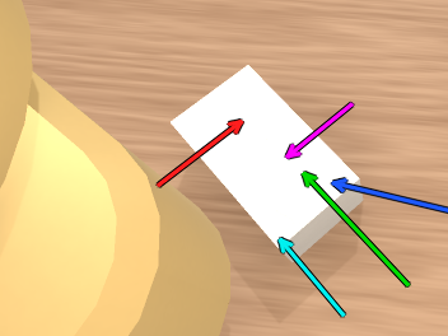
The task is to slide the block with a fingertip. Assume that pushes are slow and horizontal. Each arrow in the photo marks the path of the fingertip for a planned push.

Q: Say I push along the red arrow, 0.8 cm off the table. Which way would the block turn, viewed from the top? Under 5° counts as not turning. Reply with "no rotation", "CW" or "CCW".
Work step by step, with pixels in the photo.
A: The push goes from [158, 184] to [240, 121].
In the photo, it goes mostly right.
The center of mass is at [270, 162]. Projected to the push's height, it's at [272, 166].
The push's line passes above the center of mass.
Pushing right, above the center of mass, turns it clockwise.
Answer: CW
